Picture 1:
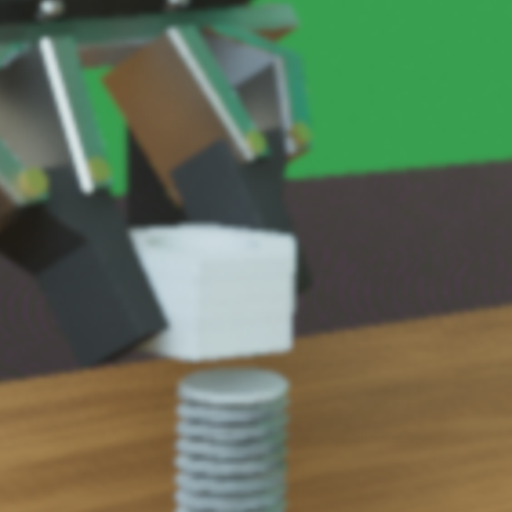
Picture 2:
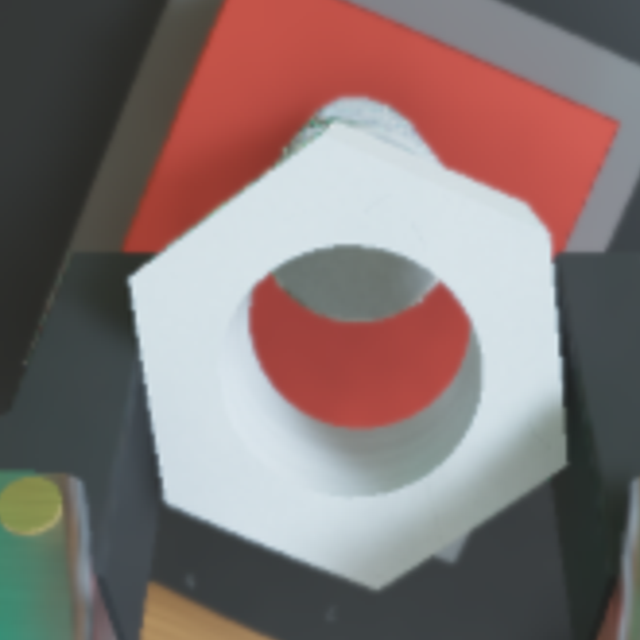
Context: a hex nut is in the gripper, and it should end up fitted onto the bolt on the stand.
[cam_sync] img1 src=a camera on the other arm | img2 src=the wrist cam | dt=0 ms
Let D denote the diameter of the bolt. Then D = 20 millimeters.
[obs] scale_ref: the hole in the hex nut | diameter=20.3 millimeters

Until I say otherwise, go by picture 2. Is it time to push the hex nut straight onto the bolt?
No. Tilt the hex nut's rear end 2° right, pivoting on its leading end. Shift the hex nut 7.8 mm up in the image. Then slide it straight on.
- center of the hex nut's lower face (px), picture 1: (199, 336)
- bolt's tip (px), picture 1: (234, 381)
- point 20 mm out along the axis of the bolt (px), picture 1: (236, 271)
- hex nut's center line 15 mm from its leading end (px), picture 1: (203, 254)
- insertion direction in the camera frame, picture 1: [-0.03, 0.99, 0.10]
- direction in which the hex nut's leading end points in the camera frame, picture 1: [-0.05, 1.00, 0.07]
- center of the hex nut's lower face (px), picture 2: (359, 323)
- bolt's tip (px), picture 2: (357, 226)
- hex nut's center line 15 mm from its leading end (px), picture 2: (352, 368)
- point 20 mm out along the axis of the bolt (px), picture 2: (357, 265)
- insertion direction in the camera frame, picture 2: [0.00, -0.12, 0.99]
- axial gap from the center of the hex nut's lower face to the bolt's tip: 7.0 mm
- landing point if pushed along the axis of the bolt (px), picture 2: (358, 306)
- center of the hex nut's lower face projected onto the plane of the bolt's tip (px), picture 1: (198, 374)
